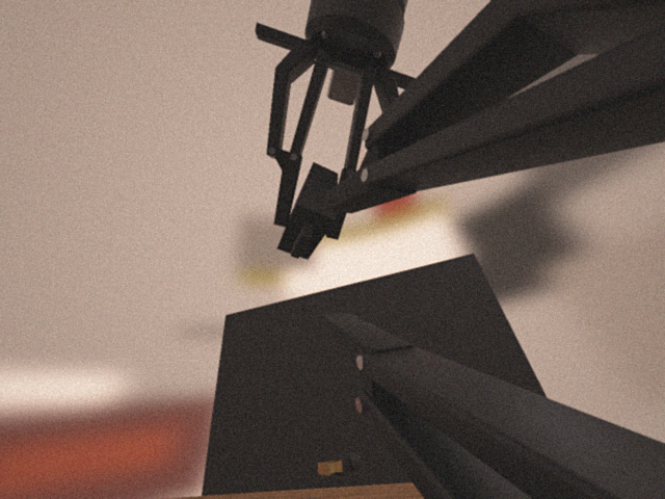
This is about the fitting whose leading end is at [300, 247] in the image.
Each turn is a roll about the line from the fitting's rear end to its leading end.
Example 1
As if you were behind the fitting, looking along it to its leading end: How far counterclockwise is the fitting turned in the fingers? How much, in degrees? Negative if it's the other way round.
9.9
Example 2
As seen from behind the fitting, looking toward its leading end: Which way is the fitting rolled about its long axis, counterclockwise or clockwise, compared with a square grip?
counterclockwise
